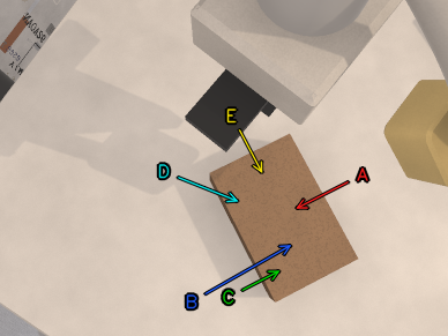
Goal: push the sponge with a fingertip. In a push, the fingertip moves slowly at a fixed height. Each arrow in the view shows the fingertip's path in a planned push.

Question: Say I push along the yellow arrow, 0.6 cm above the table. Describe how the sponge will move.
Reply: It slides along with almost no turn.
